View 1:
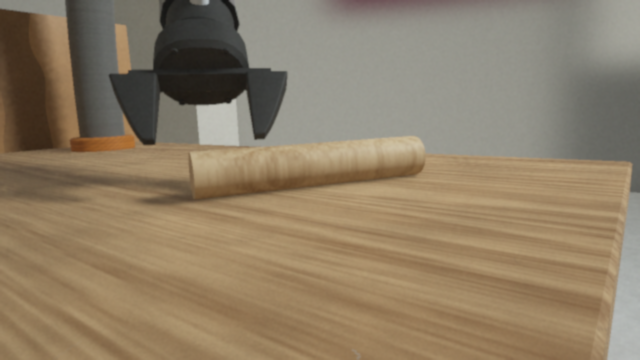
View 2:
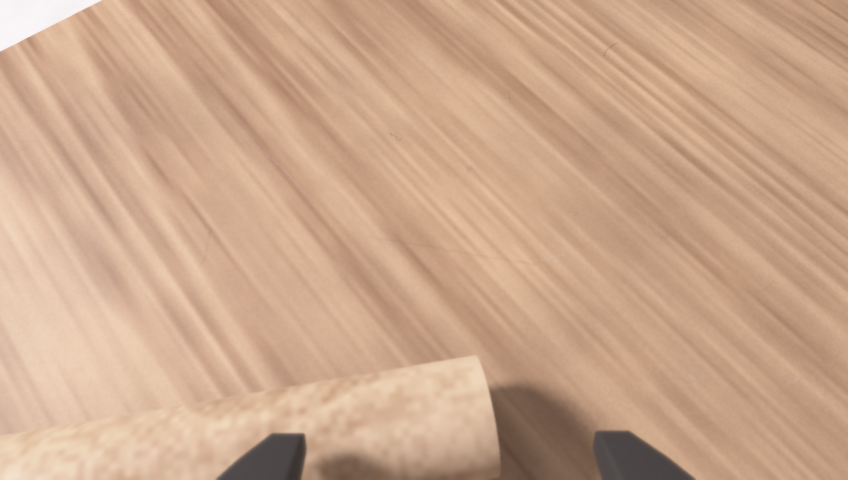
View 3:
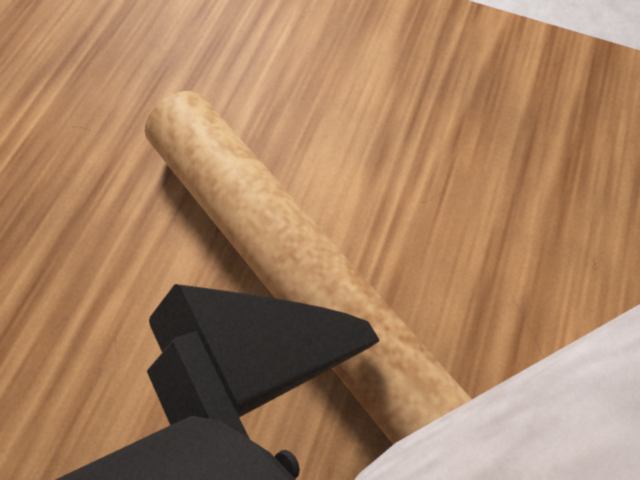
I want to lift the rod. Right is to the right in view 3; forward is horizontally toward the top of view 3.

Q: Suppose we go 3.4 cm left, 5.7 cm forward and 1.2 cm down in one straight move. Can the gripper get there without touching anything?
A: No
